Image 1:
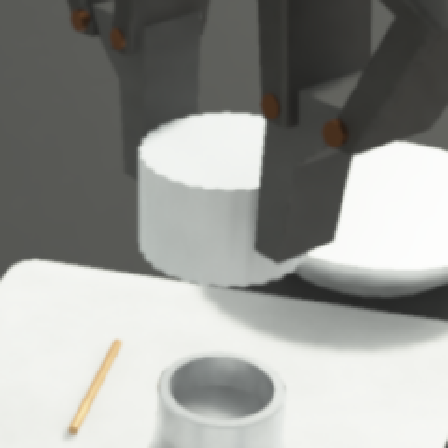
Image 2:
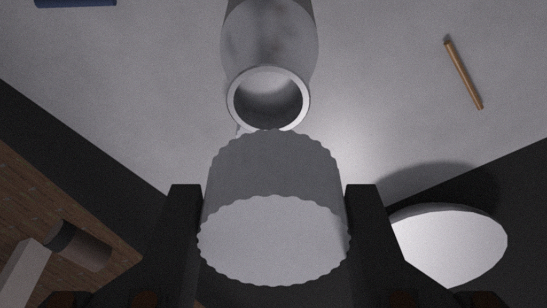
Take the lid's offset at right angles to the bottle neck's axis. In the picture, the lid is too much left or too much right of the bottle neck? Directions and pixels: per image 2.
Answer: Too much right
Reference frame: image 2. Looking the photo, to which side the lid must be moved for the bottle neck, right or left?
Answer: Left
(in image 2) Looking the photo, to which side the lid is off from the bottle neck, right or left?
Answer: Right
